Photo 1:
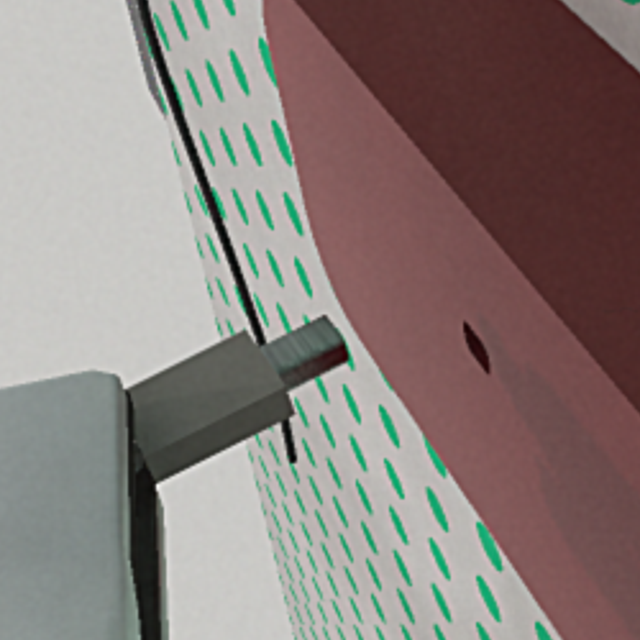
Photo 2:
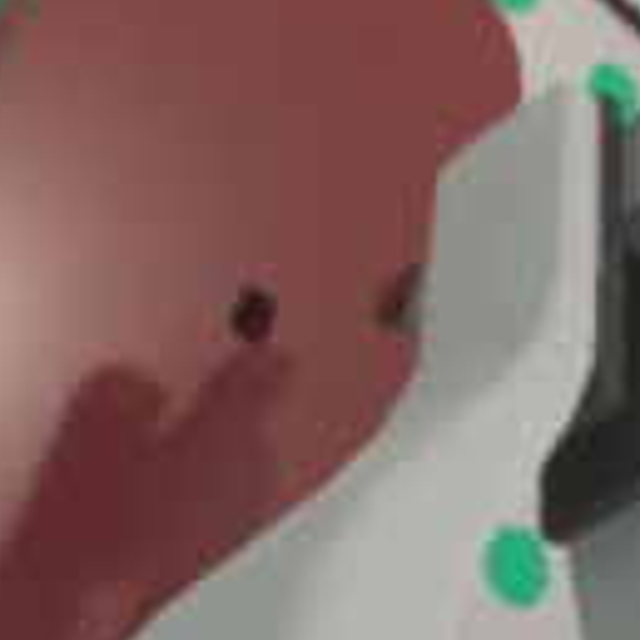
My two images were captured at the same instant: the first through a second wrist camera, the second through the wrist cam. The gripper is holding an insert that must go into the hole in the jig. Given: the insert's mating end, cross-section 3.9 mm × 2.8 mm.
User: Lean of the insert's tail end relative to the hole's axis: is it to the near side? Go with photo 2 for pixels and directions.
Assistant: yes
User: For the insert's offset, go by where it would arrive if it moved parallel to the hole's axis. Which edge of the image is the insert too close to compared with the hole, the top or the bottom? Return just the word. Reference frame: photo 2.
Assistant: bottom
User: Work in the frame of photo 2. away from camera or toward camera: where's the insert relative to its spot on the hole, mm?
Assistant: away from camera, 4.4 mm
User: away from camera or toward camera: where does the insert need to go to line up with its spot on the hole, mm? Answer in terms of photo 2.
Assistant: toward camera, 4.4 mm
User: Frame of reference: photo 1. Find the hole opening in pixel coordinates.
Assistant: (476, 347)
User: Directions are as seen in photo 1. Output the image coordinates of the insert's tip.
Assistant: (337, 337)
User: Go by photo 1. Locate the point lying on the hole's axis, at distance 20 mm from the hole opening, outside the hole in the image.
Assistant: (236, 451)
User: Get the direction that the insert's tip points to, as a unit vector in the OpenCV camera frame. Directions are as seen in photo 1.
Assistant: [0.89, -0.45, -0.02]
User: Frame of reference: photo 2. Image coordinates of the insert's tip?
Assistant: (392, 306)
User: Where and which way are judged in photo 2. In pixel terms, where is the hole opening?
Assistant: (253, 315)
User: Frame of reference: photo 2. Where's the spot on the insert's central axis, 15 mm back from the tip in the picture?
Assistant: (515, 250)
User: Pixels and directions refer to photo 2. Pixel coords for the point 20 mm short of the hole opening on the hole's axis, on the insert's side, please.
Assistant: (411, 239)
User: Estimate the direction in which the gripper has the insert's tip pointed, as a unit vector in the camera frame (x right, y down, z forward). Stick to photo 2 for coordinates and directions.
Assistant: [-0.63, 0.27, 0.73]
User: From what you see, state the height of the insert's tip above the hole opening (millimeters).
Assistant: 10.0
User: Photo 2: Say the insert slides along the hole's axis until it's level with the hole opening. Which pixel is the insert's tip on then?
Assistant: (316, 340)
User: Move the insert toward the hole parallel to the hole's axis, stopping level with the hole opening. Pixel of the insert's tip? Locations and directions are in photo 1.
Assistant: (461, 283)
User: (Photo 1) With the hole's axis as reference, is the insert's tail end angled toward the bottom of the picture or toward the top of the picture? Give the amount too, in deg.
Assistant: 3° down
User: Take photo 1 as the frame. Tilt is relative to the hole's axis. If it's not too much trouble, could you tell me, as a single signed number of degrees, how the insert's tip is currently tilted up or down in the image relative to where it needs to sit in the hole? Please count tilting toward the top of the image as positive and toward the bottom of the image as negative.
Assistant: +3°
